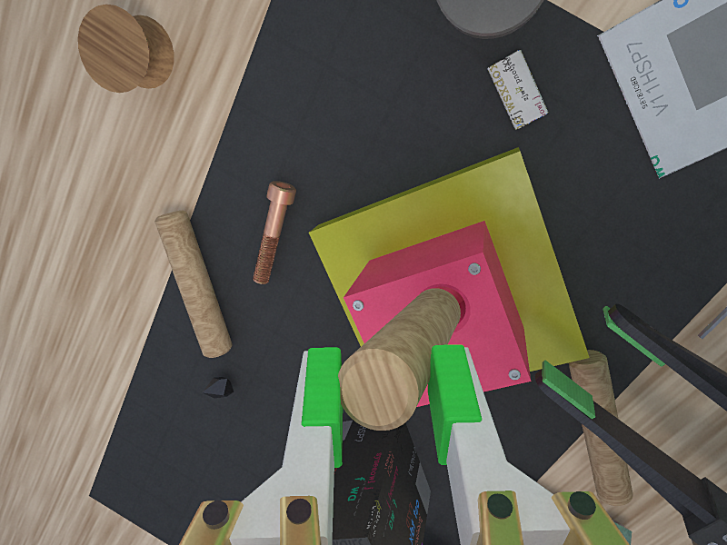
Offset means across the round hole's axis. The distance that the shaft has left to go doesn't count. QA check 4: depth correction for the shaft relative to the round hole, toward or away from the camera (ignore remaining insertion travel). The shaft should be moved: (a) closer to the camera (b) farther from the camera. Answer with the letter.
b
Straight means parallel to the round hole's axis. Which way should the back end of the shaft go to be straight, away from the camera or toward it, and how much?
Away from the camera, 12 degrees.
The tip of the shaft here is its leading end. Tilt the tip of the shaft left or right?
Left
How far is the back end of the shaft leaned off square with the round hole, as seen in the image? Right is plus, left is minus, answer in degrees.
-5°
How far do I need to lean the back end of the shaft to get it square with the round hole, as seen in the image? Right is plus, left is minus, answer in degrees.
5°
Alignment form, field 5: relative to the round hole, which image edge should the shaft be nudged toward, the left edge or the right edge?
Right edge
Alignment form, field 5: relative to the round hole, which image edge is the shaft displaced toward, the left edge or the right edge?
Left edge
